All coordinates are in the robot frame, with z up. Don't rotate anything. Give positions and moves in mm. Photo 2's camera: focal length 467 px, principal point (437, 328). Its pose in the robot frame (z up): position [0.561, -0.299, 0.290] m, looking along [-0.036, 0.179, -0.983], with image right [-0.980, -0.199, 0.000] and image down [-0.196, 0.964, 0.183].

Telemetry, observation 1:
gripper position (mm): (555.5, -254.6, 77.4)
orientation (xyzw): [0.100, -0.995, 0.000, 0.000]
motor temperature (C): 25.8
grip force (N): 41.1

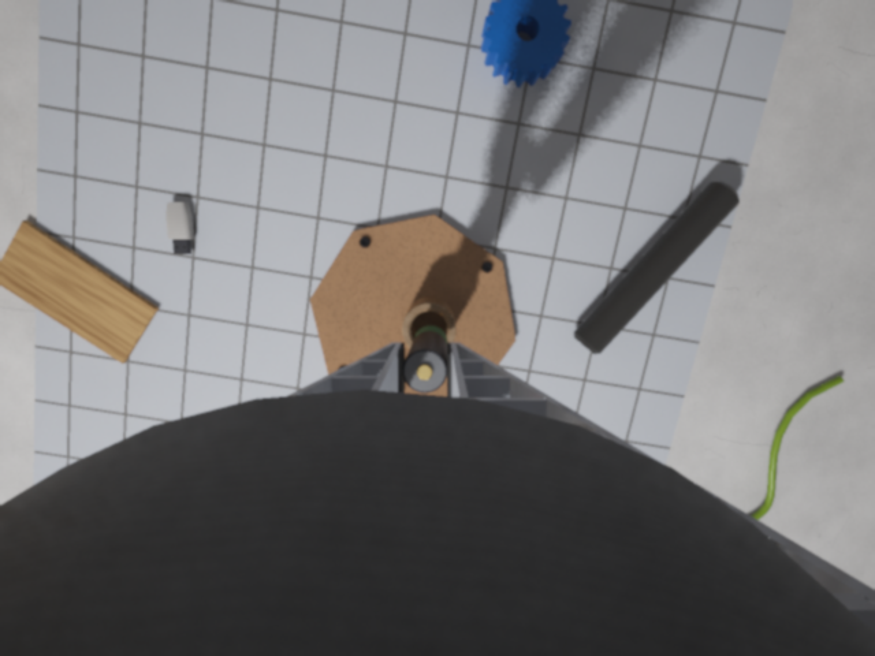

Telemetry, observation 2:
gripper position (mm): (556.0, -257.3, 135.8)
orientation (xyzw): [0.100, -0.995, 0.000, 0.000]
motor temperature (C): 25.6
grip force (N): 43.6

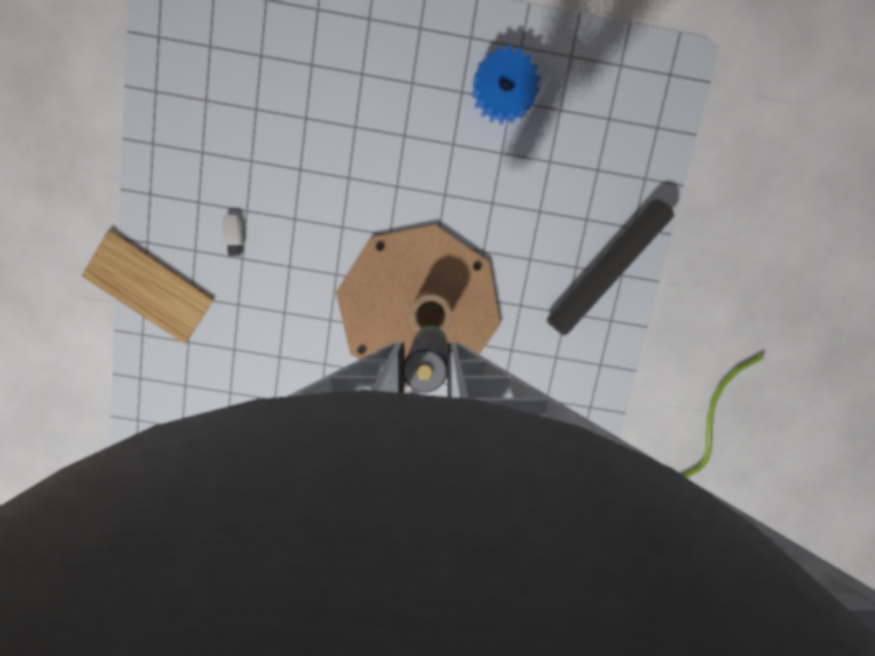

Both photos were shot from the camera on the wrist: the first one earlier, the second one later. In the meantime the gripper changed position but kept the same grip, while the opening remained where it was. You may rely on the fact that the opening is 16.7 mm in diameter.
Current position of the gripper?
(556.0, -257.3, 135.8)
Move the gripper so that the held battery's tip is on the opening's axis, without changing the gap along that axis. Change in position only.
(1.0, -0.4, 0.0)
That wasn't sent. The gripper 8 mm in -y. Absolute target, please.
(556.0, -265.3, 135.8)
